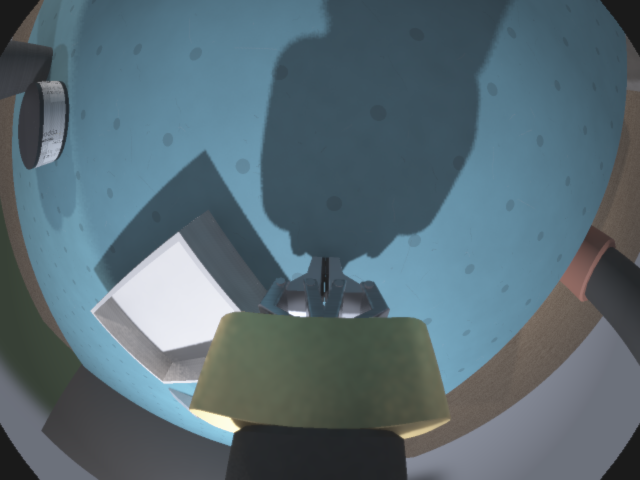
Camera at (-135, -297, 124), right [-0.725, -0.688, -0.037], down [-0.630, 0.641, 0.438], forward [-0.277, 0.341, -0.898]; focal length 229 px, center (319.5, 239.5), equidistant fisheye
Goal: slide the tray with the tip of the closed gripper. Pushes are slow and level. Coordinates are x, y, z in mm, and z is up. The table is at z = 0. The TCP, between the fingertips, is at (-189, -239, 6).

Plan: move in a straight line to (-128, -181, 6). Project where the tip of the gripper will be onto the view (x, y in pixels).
(203, 267)

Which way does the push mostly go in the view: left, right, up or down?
left

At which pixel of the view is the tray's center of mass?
(176, 322)

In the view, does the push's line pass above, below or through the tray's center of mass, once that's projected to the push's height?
Above it

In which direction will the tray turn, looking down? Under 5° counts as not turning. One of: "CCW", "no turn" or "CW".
CCW
